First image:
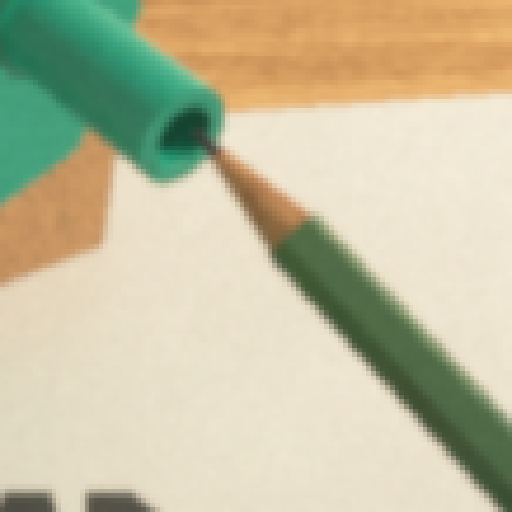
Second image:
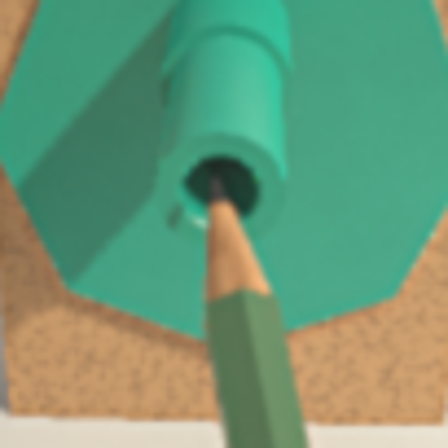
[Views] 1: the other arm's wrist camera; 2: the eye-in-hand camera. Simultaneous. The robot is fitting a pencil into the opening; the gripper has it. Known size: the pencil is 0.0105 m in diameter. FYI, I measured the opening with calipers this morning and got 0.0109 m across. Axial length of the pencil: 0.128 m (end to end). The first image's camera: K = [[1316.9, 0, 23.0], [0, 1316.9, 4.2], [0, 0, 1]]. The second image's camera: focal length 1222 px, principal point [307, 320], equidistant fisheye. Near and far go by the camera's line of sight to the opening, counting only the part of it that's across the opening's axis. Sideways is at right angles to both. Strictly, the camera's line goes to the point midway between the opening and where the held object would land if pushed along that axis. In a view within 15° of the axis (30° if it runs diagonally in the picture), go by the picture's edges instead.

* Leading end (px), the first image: [195, 130]
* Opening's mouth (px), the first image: [184, 137]
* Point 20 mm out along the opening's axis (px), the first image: [269, 204]
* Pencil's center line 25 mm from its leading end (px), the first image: [305, 249]
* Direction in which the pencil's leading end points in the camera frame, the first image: [-0.63, -0.69, 0.36]
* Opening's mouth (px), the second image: [220, 192]
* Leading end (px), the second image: [213, 180]
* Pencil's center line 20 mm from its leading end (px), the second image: [237, 298]
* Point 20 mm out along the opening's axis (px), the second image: [216, 264]
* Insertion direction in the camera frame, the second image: [-0.04, -0.54, 0.84]
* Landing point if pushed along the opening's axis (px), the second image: [214, 170]
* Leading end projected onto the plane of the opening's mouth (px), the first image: [183, 121]
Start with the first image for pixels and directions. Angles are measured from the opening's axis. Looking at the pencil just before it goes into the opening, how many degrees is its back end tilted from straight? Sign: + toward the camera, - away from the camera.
-23°
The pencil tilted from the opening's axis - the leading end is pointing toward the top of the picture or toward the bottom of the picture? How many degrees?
Up, 9°
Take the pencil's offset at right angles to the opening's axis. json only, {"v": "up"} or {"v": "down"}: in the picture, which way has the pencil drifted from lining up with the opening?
{"v": "up"}
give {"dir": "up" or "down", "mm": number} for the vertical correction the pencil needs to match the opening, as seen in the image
{"dir": "down", "mm": 1.9}
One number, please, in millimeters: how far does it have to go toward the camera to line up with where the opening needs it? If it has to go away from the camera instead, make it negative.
-2.9 mm
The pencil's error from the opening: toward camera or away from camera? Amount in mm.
Toward camera, 2.9 mm.
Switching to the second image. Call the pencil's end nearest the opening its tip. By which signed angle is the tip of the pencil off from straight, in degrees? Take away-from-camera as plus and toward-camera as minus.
-22°
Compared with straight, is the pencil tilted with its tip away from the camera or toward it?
It's tilted with its tip toward the camera.
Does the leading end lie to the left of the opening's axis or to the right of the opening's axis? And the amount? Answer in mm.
Left, 1.0 mm
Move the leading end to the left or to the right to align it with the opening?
Right
